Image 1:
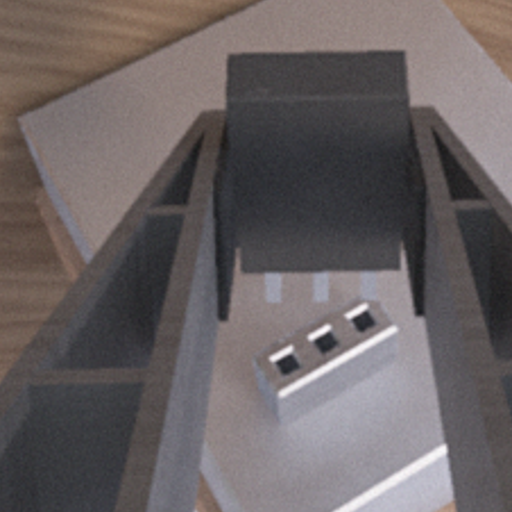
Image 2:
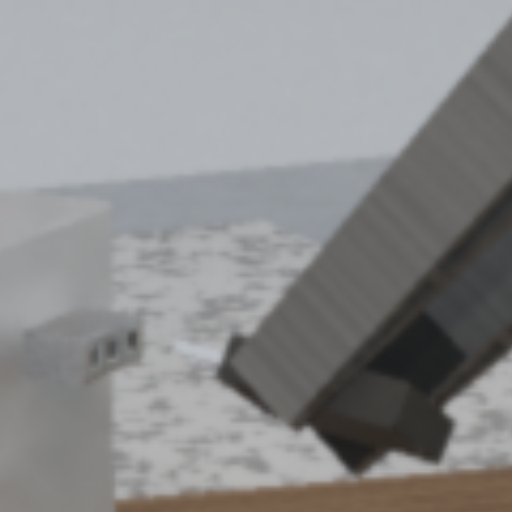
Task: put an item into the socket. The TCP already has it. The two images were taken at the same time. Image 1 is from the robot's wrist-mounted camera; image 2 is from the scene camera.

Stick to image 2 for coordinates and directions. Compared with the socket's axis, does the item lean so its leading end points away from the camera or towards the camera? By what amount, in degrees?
3.7° away

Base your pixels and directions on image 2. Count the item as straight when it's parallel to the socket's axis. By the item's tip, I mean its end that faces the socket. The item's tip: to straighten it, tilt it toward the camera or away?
Toward, by 3.7°.

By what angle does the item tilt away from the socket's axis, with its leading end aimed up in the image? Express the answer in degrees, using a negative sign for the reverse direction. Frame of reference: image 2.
7.7

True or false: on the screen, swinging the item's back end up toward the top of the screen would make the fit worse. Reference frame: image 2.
False

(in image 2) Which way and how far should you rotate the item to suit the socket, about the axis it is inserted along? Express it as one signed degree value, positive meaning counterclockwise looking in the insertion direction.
+29.7°
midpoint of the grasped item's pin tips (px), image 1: (321, 295)
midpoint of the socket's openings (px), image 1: (325, 340)
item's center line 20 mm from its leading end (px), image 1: (318, 175)
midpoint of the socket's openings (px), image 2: (115, 349)
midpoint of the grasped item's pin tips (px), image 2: (194, 359)
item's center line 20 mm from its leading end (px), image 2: (328, 397)
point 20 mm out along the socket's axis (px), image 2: (254, 366)
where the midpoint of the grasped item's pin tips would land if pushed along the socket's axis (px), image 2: (115, 349)
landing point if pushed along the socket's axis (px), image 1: (324, 341)
